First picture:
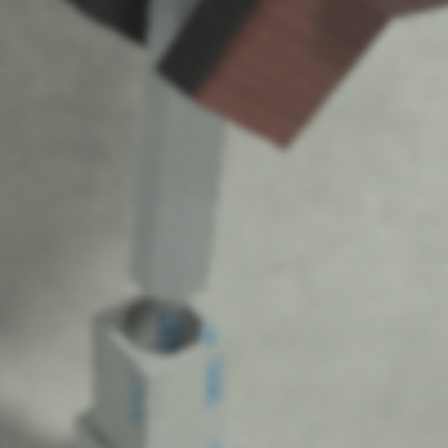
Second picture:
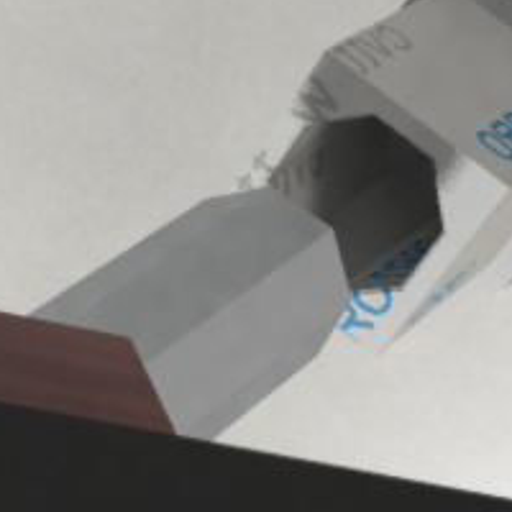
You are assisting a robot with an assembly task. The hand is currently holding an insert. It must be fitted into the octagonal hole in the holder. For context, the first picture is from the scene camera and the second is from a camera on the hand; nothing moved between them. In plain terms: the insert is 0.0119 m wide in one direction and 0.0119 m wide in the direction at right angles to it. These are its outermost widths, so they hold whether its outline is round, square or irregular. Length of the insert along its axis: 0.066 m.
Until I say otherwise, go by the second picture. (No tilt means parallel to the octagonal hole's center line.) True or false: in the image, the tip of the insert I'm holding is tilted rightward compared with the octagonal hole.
True
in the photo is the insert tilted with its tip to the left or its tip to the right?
right
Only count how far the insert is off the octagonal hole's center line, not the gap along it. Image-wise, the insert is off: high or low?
Low
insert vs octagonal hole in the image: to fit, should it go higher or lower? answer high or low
high
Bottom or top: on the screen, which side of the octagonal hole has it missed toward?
bottom
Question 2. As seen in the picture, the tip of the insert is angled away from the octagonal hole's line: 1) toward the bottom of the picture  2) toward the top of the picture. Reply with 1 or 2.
2
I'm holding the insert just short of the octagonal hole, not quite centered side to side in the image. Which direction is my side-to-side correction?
Rightward.
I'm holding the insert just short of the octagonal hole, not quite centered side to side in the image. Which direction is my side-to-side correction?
Rightward.
